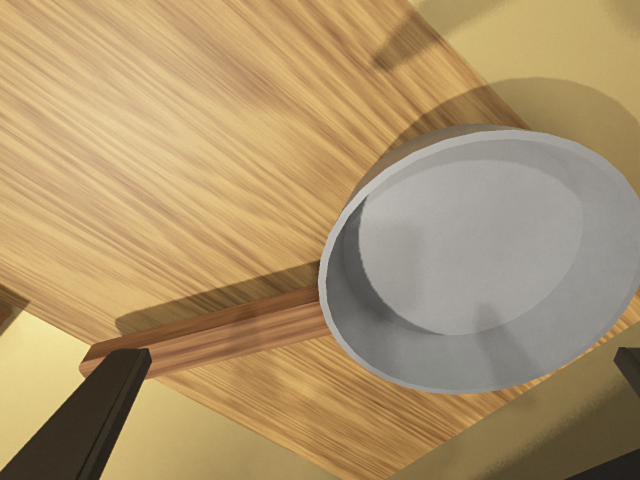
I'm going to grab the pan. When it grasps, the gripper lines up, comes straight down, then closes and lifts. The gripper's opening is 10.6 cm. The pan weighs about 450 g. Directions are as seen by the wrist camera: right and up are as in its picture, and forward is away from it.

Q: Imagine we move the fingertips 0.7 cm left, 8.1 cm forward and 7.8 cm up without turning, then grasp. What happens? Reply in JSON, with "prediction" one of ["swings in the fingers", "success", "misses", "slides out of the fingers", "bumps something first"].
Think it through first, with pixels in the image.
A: Open fingertips: [206, 113] and [468, 108]
Their height above the table: 1.9 cm
Way in: clear.
Between the pads: nothing. They close 0.2 cm to the side of it.
Answer: {"prediction": "misses"}
